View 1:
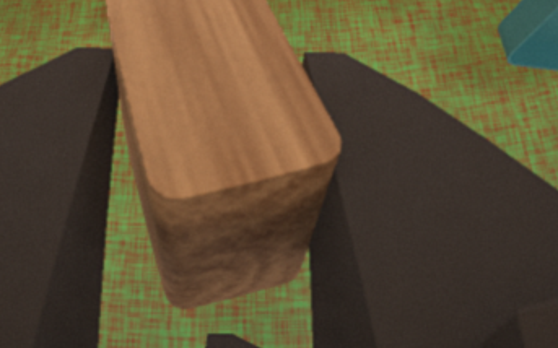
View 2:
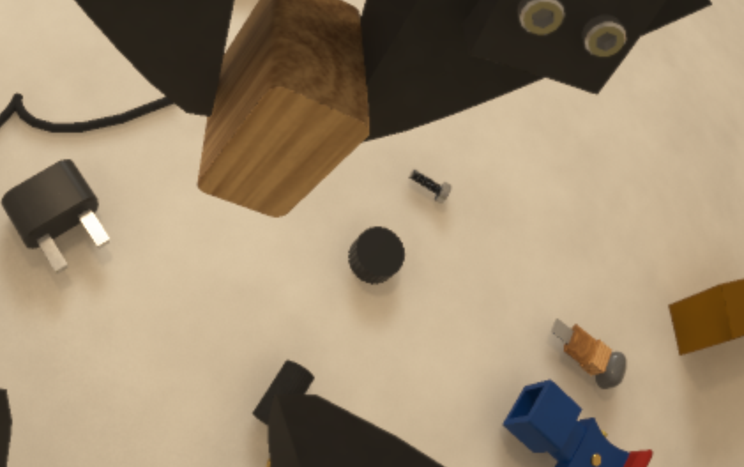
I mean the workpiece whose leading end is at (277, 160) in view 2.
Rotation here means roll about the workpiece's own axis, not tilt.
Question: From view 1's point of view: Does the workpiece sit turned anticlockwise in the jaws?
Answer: yes
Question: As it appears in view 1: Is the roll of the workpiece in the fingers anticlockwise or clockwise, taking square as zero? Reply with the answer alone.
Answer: anticlockwise
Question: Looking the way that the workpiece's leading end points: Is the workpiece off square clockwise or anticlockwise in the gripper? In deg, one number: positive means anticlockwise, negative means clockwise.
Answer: 16.6
